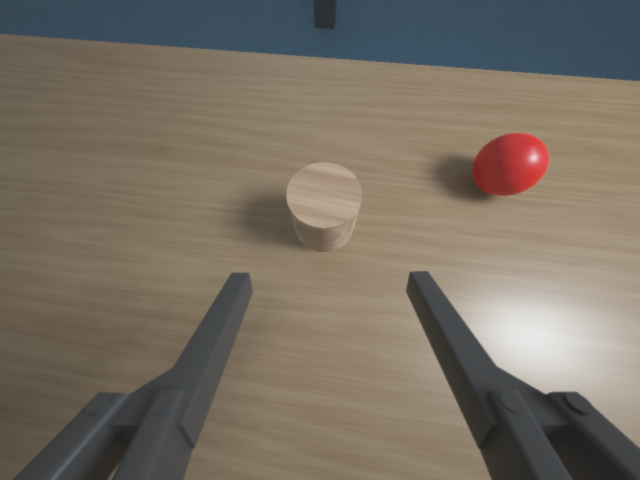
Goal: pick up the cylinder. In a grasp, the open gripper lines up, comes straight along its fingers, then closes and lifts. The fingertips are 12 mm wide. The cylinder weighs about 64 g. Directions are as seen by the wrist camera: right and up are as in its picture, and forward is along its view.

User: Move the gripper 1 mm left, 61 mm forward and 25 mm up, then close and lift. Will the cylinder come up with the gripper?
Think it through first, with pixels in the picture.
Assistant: Open fingertips: (274, 232) and (373, 231)
Their height above the table: 39 mm
Way in: clear.
The fingers overlap it by 7 mm from their tips.
They only catch its edge, so the first finger pushes it aside.
Answer: No
